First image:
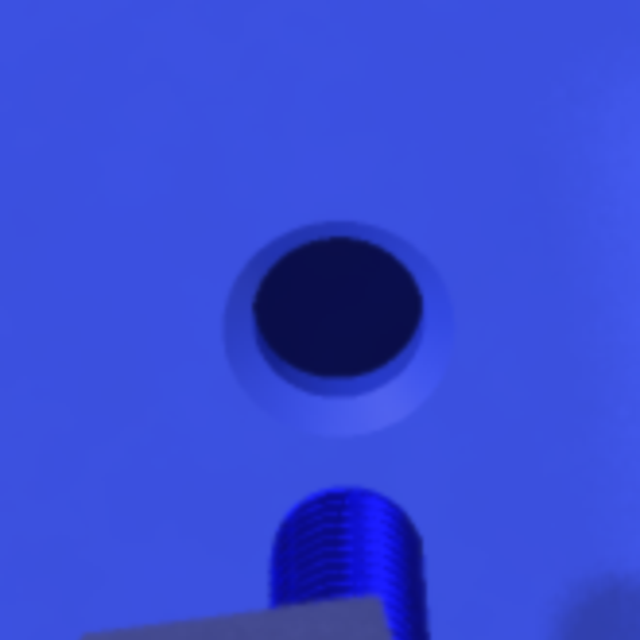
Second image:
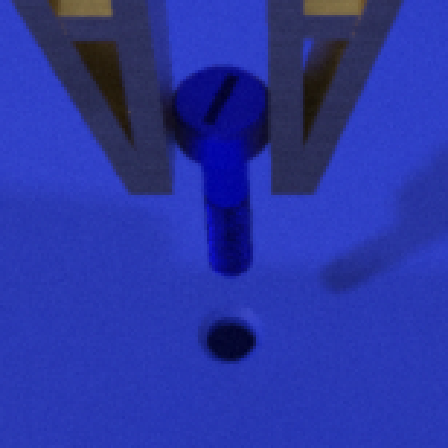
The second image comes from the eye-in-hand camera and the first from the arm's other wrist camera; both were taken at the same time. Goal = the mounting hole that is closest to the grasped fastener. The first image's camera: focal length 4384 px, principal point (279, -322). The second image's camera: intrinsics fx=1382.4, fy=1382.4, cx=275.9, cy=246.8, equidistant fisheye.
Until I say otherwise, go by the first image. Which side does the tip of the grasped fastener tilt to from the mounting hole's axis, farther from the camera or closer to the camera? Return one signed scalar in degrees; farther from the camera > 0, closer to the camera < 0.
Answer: 0
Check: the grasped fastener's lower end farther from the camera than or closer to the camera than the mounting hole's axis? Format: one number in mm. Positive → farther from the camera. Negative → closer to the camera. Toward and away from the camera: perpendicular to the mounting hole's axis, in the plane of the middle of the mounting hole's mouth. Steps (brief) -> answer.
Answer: The first image: tip at (346, 553), mounting hole at (338, 329)
The second image: tip at (230, 260), mounting hole at (231, 334)
Let g be the gap along the axis, d the offset away from the first image's camera, and s the offset to the right in the first image
s ≈ 0.0 mm
In the first image it looks 7.1 mm out along the axis: 0.4 g + 0.92 d = 7.1
In the second image it looks 8.2 mm out along the axis: 0.5 g - 0.16 d + 0.85 s = 8.2
Solving: g = 16.6 mm, d = 0.5 mm
Answer: 0.5
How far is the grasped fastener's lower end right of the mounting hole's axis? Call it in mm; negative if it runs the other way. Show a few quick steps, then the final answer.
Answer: Tip at (346, 553), mounting hole at (338, 329)
Gap along the axis ≈ 16.5 mm
Pushed straight in, it lands at (339, 344)
Its miss has a component of 0.3 px right
Scale that way ≈ 28.17 px/mm
Offset = 0.3 / 28.17 = 0.0 mm
Answer: 0.0
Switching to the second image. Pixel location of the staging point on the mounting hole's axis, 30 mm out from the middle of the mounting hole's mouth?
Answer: (220, 188)
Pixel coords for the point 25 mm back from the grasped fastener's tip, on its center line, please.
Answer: (221, 118)
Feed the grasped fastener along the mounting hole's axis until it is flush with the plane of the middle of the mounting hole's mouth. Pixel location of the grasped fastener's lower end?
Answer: (235, 334)
